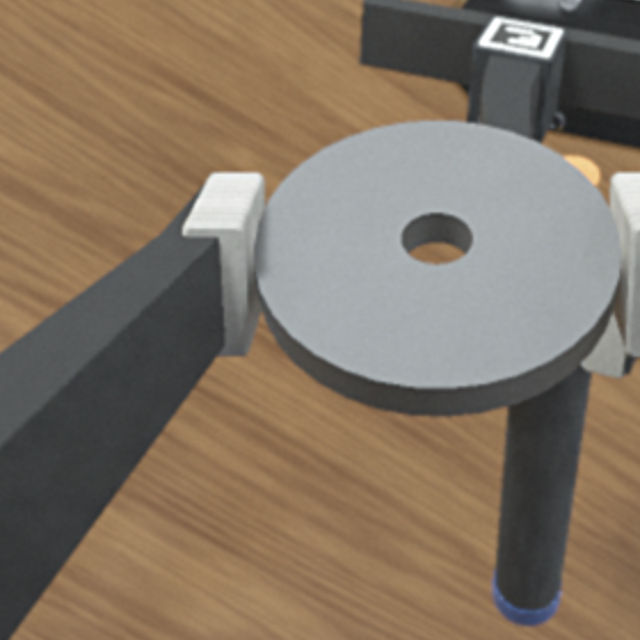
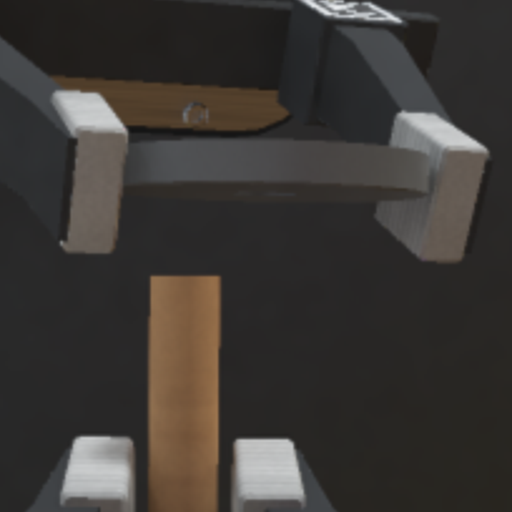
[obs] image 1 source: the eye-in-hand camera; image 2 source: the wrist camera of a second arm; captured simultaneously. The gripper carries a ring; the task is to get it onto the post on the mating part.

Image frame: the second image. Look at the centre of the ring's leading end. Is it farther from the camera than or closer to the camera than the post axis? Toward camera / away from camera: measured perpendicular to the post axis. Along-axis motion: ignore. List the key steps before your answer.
The second image: leading end at (265, 194), post at (185, 276)
The first image: leading end at (436, 268), post at (573, 173)
Let g be the gap along the axis, d the offset away from the second image's camera, and s the offset to the right in the second image
s ≈ 9.4 mm
In the second image it looks 11.0 mm out along the axis: 1.0 g = 11.0
In the first image it looks -13.2 mm out along the axis: 0.73 g - 0.67 d + 0.11 s = -13.2
Solving: g = 11.0 mm, d = 33.2 mm
Final answer: farther

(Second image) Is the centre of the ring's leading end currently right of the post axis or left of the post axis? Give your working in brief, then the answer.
Leading end at (265, 194), post at (185, 276)
Gap along the axis ≈ 11.1 mm
Pushed straight on, it lands at (264, 277)
Its miss has a component of 78.2 px right
Scale that way ≈ 8.27 px/mm
Offset = 78.2 / 8.27 = 9.5 mm
Final answer: right

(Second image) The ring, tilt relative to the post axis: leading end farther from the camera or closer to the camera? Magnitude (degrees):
1° farther

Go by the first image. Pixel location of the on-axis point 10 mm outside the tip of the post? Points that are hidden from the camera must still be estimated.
(579, 120)

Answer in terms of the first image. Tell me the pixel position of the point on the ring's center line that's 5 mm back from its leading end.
(436, 239)

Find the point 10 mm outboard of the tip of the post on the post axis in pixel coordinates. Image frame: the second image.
(185, 183)

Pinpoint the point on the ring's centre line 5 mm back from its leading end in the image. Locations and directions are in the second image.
(266, 156)

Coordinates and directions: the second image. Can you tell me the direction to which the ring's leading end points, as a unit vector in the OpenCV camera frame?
[-0.02, 1.00, 0.05]

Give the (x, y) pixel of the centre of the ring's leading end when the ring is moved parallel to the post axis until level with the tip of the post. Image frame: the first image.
(436, 328)
